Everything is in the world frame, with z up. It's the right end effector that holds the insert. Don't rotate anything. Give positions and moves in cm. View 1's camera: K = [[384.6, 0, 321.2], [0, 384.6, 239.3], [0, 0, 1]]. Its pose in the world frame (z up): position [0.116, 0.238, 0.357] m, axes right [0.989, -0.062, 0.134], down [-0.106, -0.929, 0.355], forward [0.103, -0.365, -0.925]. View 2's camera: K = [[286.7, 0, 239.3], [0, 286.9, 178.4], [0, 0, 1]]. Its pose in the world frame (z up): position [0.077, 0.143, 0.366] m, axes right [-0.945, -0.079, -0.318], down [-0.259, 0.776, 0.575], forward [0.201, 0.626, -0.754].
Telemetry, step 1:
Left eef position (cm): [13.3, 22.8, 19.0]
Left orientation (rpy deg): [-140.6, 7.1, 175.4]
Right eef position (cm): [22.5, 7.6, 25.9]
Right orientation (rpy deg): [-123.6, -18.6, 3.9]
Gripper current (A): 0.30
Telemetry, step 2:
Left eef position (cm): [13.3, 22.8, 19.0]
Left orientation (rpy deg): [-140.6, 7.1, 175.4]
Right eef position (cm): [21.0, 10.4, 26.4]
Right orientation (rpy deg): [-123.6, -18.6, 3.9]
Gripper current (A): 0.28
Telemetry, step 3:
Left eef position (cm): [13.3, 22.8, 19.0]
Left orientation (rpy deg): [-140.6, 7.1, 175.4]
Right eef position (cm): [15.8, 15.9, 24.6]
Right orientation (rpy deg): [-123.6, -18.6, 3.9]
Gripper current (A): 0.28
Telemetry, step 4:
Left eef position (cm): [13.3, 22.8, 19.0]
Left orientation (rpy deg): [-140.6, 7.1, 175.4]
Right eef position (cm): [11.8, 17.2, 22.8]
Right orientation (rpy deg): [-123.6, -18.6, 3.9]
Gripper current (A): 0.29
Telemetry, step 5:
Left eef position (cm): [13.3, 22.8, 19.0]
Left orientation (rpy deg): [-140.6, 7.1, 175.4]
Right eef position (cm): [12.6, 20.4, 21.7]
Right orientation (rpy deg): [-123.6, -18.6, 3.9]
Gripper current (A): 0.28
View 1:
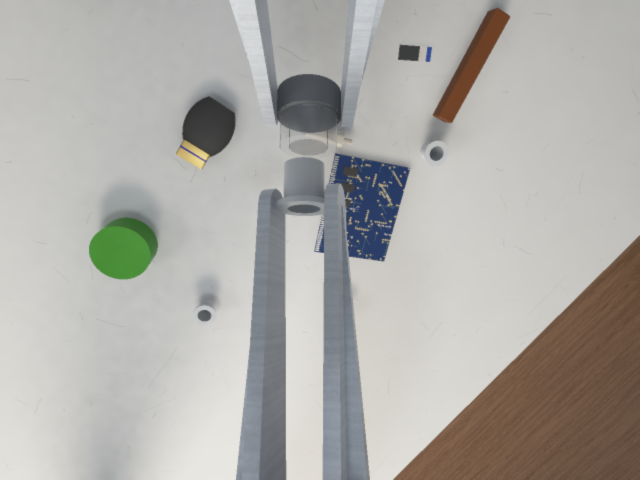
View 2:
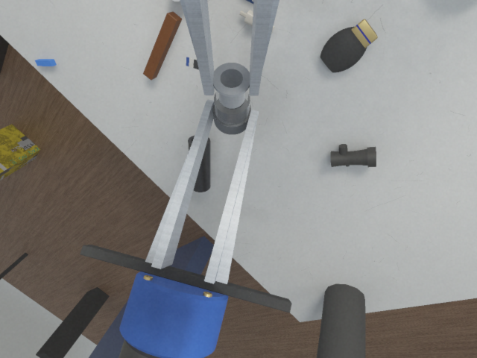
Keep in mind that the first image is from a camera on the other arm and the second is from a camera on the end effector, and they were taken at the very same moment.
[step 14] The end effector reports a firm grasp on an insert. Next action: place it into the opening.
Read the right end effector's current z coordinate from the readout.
21.7 cm

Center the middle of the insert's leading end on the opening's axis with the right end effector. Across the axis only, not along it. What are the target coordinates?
[12.8, 20.1, 21.3]

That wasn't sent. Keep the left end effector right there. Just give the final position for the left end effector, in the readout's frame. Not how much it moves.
[13.3, 22.8, 19.0]

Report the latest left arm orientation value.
[-140.6, 7.1, 175.4]
